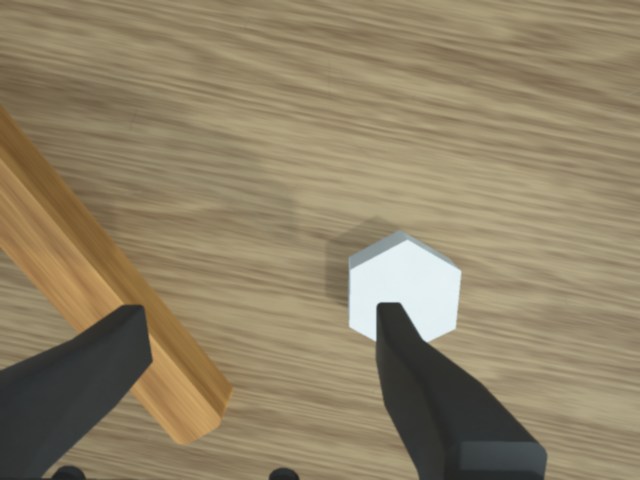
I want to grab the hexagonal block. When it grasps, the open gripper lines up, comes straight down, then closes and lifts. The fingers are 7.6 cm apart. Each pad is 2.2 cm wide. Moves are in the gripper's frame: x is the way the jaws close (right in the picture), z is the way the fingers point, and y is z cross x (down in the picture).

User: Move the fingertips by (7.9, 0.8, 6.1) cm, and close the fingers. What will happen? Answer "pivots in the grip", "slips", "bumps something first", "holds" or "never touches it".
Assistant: bumps something first
